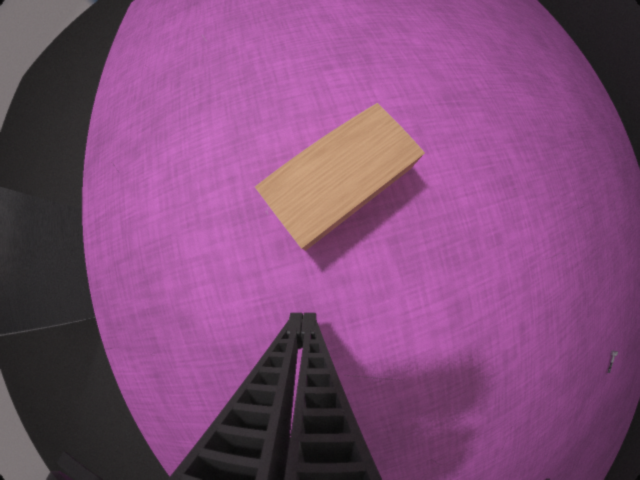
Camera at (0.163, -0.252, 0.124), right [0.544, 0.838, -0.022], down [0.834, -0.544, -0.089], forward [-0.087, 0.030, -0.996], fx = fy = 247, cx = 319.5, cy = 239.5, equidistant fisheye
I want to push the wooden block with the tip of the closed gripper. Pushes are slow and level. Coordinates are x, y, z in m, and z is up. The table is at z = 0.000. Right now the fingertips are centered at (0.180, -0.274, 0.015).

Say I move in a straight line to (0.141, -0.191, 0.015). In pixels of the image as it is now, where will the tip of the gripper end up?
(404, 154)

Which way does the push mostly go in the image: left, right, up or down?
up

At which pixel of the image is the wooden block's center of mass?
(342, 174)

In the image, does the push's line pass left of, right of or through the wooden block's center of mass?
Right of it

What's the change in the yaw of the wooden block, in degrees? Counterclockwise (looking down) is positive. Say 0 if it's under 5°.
13

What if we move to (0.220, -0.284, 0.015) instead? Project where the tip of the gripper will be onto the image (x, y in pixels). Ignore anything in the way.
(332, 395)

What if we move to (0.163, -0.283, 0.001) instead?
(272, 294)

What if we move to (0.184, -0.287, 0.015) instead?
(285, 342)
